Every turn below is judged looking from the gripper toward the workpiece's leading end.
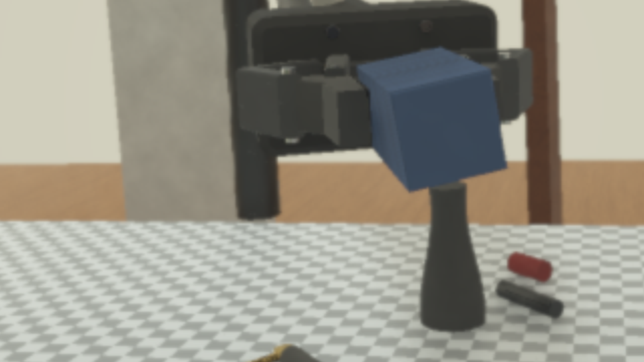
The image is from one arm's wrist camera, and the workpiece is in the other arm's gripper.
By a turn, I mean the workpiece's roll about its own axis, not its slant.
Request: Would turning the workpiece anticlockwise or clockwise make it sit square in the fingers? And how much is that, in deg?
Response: Anticlockwise, 9°

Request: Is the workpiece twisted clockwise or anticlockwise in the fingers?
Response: Clockwise

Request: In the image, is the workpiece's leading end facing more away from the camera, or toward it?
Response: Toward
